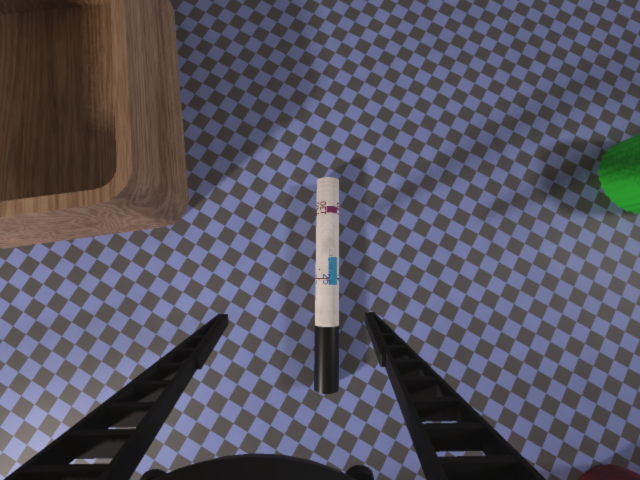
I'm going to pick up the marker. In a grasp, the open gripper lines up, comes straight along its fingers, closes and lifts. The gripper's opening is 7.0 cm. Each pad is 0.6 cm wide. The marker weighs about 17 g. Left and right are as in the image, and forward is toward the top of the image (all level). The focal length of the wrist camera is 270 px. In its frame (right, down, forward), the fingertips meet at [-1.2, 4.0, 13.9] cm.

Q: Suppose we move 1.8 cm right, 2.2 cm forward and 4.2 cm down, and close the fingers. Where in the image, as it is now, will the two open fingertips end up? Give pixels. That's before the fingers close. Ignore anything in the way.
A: [276, 275] and [378, 274]

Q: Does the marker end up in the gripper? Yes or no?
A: Yes

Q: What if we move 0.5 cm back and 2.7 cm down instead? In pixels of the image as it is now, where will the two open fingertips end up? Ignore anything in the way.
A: [242, 319] and [356, 318]

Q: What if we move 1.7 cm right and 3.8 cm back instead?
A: [258, 398] and [399, 396]
